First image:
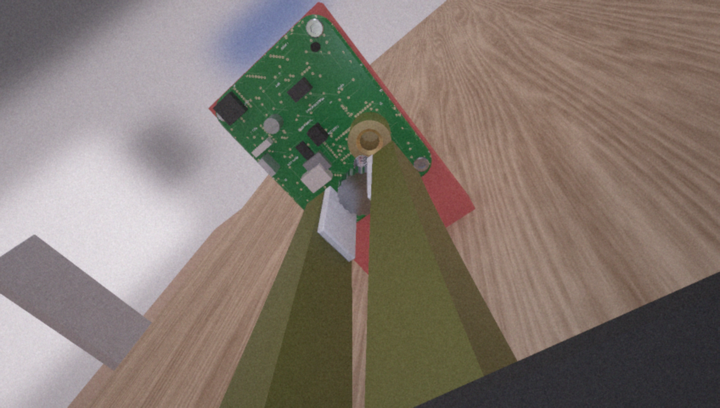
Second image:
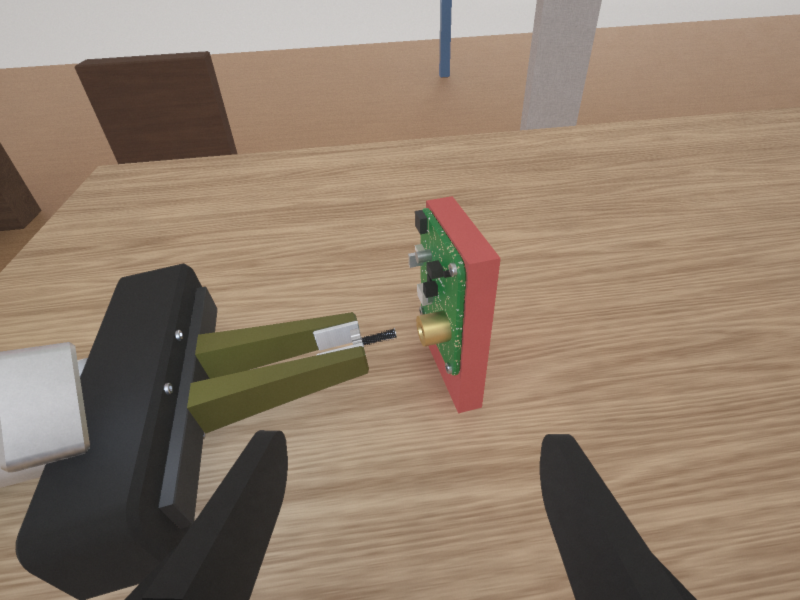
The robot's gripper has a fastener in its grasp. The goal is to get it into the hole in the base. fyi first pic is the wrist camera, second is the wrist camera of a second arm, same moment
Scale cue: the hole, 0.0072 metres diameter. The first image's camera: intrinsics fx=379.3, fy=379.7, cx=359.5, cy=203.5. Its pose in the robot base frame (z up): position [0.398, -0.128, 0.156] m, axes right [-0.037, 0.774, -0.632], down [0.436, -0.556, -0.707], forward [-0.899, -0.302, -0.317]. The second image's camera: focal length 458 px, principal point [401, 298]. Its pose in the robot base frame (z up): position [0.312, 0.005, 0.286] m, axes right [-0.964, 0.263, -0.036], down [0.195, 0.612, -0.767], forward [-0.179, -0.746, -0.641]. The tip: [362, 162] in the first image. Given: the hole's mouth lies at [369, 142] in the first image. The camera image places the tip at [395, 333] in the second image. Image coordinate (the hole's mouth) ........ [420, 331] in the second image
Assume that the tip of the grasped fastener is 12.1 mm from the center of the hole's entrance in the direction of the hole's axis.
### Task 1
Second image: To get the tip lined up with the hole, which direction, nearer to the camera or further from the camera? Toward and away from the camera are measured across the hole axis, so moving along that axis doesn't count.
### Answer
Nearer

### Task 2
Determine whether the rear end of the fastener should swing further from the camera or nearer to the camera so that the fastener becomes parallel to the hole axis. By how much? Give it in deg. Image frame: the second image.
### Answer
Nearer, 5°

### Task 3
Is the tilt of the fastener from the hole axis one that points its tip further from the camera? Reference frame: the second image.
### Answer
No
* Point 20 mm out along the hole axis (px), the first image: [368, 160]
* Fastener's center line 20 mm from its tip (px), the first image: [362, 191]
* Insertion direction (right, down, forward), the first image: [0.04, -0.44, 0.90]
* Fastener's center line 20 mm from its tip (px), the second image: [357, 342]
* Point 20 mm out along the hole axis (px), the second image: [382, 339]
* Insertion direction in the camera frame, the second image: [0.96, -0.20, 0.18]
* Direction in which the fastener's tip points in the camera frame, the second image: [0.97, -0.24, 0.10]
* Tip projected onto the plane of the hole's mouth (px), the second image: [418, 328]
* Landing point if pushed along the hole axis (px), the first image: [363, 151]

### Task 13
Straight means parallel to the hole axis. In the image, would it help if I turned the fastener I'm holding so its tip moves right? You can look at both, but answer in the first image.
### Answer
Yes
